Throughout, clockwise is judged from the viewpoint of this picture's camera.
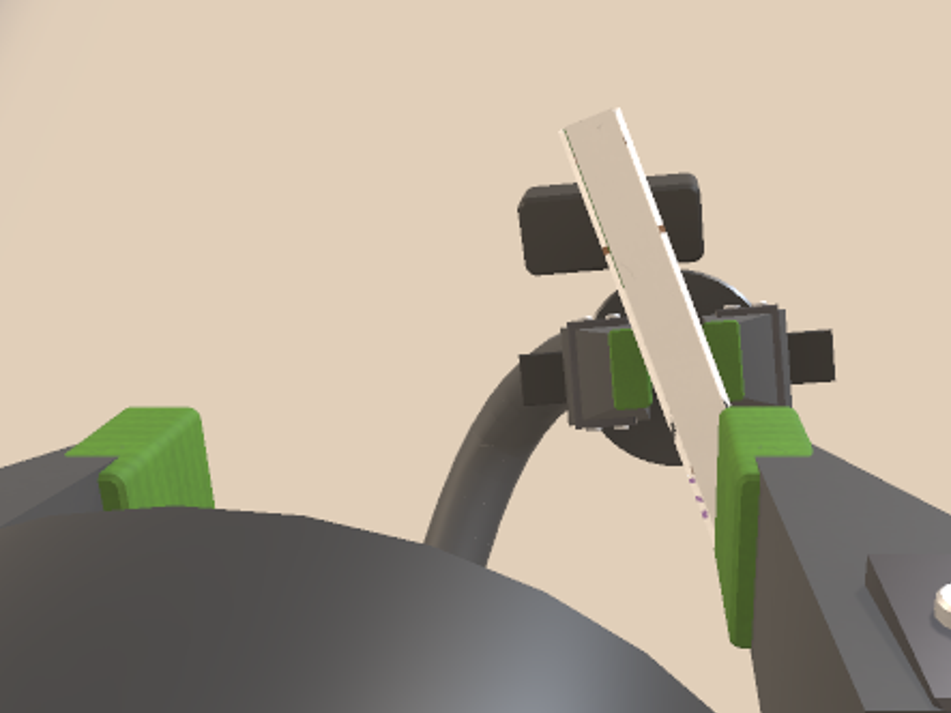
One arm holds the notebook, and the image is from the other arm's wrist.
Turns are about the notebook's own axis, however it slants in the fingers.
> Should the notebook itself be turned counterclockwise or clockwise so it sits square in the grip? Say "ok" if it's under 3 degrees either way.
clockwise
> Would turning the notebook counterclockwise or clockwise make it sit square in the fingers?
clockwise
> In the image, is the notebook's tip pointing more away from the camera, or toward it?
toward
